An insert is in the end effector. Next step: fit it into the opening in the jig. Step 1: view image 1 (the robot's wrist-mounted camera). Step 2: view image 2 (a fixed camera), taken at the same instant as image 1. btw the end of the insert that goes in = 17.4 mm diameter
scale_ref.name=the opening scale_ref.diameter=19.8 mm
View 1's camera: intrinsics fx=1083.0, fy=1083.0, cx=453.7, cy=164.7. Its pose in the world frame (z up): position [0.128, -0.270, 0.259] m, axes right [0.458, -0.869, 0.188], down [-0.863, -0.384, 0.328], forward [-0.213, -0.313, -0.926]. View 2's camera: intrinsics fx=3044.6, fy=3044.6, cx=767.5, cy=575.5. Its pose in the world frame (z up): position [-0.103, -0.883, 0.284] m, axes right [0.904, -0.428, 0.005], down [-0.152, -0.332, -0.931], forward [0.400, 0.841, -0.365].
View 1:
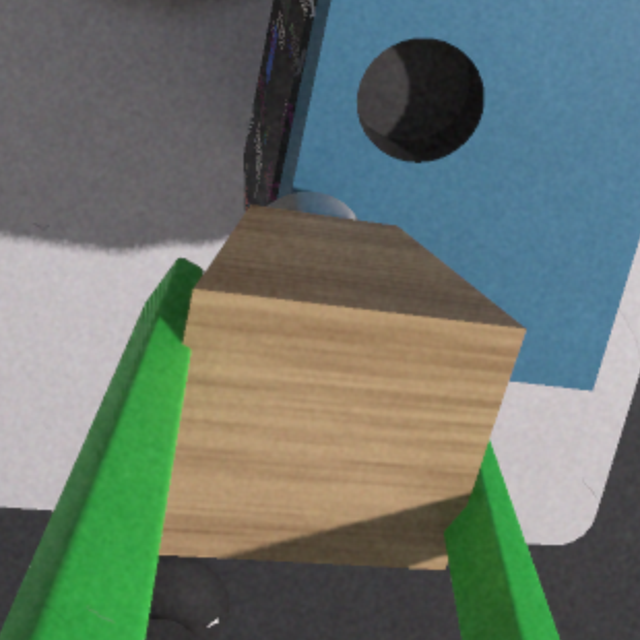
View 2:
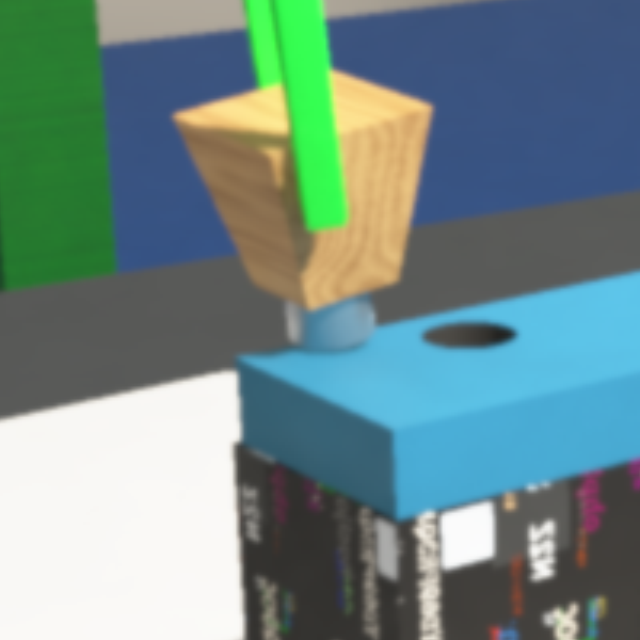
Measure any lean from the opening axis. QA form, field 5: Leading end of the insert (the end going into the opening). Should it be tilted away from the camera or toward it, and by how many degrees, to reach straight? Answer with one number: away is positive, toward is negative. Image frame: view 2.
-5°

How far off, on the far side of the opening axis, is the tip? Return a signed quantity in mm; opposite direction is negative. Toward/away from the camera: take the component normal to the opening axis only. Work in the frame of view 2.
-2

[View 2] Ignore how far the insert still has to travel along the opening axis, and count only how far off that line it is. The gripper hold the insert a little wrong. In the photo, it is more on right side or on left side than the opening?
Left side

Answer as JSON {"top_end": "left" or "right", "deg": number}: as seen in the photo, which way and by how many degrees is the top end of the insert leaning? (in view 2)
{"top_end": "left", "deg": 5}
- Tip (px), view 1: (305,238)
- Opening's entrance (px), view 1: (421,101)
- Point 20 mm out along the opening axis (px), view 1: (445,141)
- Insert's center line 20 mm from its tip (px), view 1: (314,310)
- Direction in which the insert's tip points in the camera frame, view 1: [-0.18, -0.44, 0.88]
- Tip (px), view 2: (333,335)
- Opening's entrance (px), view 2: (469,335)
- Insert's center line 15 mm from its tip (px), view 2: (323,266)
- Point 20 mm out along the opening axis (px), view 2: (466,240)
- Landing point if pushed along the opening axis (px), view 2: (333,342)
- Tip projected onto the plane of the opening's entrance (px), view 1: (305,235)
